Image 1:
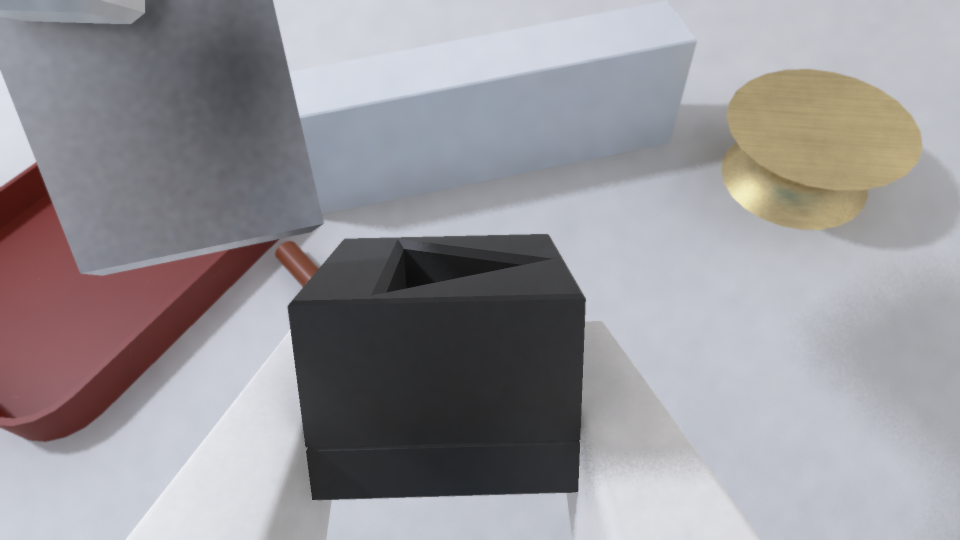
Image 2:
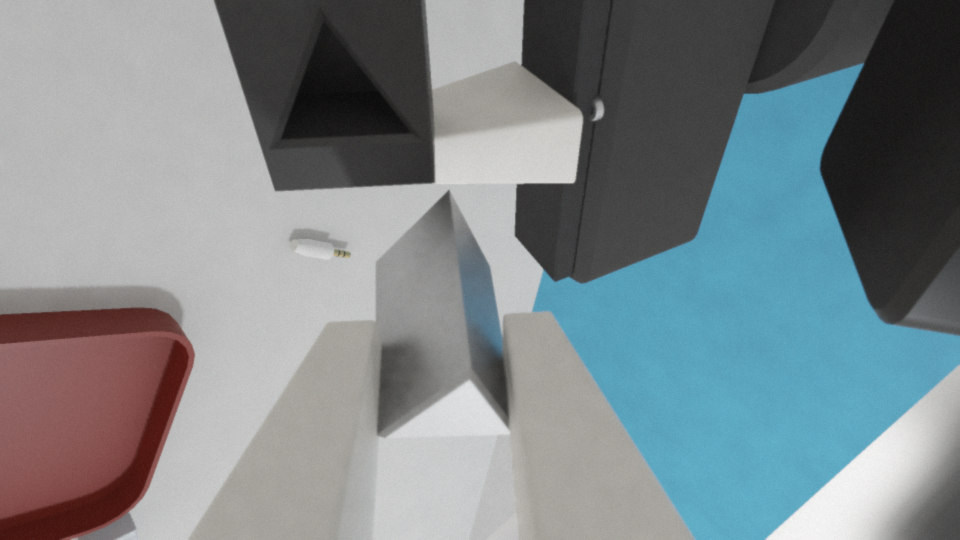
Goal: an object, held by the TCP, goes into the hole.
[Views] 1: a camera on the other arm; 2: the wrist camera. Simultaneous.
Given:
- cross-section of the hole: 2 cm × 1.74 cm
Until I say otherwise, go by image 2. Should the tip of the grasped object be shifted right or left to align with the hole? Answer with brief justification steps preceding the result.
Tip at [438, 238], hole at [338, 104]
Gap along the axis ≈ 6.5 mm
Pushed straight in, it lands at [437, 213]
Its miss has a component of 105.7 px right
Scale that way ≈ 6.42 px/mm
Offset = 105.7 / 6.42 = 16.5 mm
So: left

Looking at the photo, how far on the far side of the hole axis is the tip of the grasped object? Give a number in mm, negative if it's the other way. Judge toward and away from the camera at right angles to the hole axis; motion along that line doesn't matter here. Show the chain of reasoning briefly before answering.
Image 2: tip at [438, 238], hole at [338, 104]
Image 1: tip at [216, 239], hole at [442, 261]
Let g be the gap along the axis, d the offset away from image 2's camera, and s the offset to the right in image 2
s ≈ 16.5 mm
In image 2 it looks 16.0 mm out along the axis: 0.48 g + 0.86 d - 0.17 s = 16.0
In image 1 it looks 2.9 mm out along the axis: 0.96 g + 0.06 d - 0.27 s = 2.9
Solving: g = 6.5 mm, d = 18.2 mm
So: 18.2

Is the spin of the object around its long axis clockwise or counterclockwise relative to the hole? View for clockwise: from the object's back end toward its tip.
clockwise

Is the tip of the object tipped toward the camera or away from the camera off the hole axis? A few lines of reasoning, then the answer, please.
If it were straight, the object would be seen about 41° from end-on
It's seen about 47° from end-on
Its back end leans 47 - 41 = 6° away from the camera, so its tip points toward the camera
So: toward
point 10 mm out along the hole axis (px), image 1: [439, 178]
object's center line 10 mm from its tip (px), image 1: [184, 133]
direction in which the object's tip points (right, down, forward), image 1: [0.13, 0.93, 0.34]
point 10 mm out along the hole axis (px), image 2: [330, 141]
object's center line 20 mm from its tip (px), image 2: [448, 341]
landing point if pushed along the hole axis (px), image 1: [226, 303]

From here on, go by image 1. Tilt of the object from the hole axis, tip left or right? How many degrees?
7° right

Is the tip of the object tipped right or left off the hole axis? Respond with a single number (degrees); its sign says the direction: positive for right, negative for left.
7
